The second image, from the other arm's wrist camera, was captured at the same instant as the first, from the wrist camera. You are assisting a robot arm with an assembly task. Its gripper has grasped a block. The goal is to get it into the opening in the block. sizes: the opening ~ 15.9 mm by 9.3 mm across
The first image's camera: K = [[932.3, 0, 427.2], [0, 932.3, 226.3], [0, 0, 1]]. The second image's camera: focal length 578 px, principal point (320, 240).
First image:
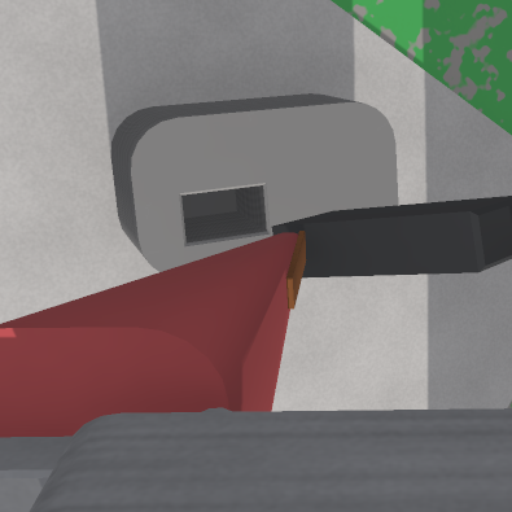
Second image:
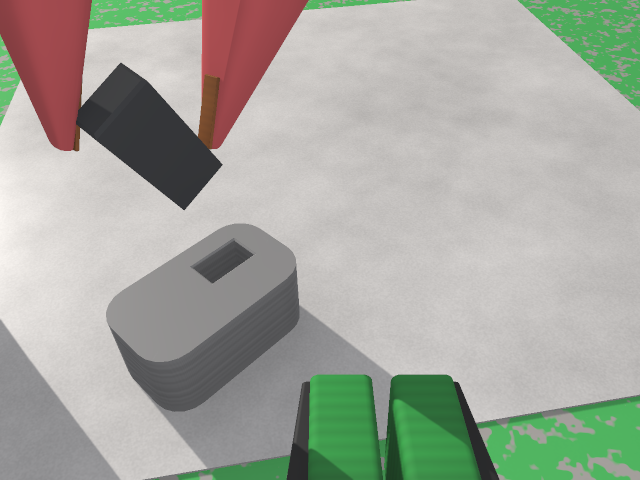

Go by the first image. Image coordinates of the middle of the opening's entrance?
(225, 214)
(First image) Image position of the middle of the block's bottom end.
(304, 243)
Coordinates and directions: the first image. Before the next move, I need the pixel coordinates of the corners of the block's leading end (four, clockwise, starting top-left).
(272, 230), (328, 216), (334, 255), (279, 272)
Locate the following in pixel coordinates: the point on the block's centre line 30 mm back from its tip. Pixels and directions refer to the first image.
(455, 234)
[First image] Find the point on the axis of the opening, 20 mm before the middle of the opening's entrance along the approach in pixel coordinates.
(256, 235)
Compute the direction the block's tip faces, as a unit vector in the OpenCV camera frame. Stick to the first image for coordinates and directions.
[-0.81, 0.05, 0.58]
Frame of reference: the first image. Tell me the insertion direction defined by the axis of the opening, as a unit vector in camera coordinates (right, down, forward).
[-0.45, -0.20, 0.87]
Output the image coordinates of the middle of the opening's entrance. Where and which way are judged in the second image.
(223, 260)
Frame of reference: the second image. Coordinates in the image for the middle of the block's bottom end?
(193, 180)
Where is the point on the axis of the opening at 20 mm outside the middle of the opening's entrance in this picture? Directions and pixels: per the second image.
(213, 208)
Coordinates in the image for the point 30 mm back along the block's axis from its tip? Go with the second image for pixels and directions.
(130, 121)
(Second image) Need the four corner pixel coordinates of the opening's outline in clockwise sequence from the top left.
(192, 266), (233, 239), (253, 253), (212, 282)
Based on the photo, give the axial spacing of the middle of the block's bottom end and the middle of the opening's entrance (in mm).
32.6 mm
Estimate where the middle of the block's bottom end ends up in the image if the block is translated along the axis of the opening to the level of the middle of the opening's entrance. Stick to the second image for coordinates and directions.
(212, 269)
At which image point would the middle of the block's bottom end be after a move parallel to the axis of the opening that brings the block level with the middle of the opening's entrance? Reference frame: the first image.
(248, 207)
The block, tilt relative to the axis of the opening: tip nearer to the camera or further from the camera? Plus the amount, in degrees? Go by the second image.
further, 24°
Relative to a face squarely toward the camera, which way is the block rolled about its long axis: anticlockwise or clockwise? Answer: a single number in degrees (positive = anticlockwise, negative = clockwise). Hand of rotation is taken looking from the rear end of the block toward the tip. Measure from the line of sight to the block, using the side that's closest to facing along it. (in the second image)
+5
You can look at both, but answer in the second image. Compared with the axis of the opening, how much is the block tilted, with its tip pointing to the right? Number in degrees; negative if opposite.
+19
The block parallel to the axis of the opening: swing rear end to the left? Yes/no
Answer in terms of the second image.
no
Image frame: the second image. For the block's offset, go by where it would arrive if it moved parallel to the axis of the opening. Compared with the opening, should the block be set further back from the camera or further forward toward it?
Further back
